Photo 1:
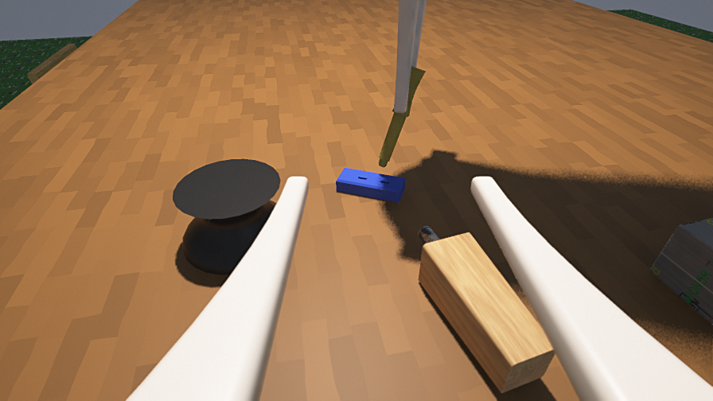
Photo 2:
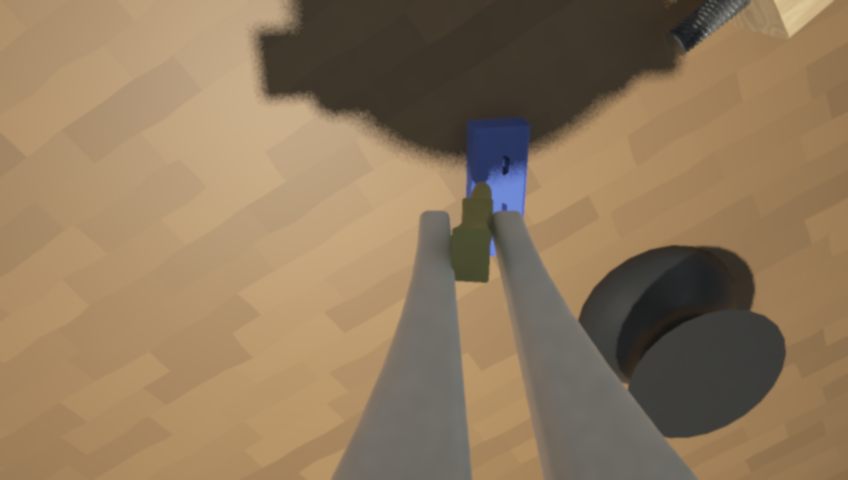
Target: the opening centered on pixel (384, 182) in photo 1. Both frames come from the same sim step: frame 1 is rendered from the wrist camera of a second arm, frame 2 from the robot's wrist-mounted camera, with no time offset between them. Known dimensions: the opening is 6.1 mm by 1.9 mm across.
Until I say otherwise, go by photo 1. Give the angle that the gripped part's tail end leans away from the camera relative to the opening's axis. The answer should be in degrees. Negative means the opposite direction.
+12
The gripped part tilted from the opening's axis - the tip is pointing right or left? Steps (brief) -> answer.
Tip at x=381, y=166
50 mm back along its center line: x=408, y=91
If it were straight, that would be at x=384, y=92
The difference has a component of 24.7 px right
At about 1.72 px/mm, that's 24.7 / 1.72 = 14.4 mm
Its tail end leans asin(14.4 / 50) = 17° that way, so its tip points left
Answer: left
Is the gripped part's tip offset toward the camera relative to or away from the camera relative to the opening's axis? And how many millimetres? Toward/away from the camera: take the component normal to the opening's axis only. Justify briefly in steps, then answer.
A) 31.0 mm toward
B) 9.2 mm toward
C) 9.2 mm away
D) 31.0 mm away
Photo 1: tip at x=381, y=166, opening at x=384, y=182
Photo 2: tip at x=482, y=191, opening at x=506, y=165
Let g be the gap along the axis, d the offset away from photo 1's camera, and s the offset to the right in photo 1
s ≈ -2.7 mm
In photo 1 it looks 10.1 mm out along the axis: 0.82 g + 0.57 d = 10.1
In photo 2 it looks -9.5 mm across the axis (right is positive): -0.92 d + 0.38 s = -9.5
Solving: g = 5.9 mm, d = 9.2 mm
Answer: C
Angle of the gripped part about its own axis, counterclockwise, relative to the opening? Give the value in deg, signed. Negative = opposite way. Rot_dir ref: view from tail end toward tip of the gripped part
-2
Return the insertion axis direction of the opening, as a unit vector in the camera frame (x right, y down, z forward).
[0.00, 0.80, 0.60]
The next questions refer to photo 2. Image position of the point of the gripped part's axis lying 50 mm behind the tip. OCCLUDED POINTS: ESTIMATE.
x=474, y=236
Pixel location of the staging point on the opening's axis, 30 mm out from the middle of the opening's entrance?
x=538, y=209
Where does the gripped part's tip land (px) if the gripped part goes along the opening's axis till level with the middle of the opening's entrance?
x=477, y=183
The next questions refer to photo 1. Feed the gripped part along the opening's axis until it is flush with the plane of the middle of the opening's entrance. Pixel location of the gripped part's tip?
x=381, y=174
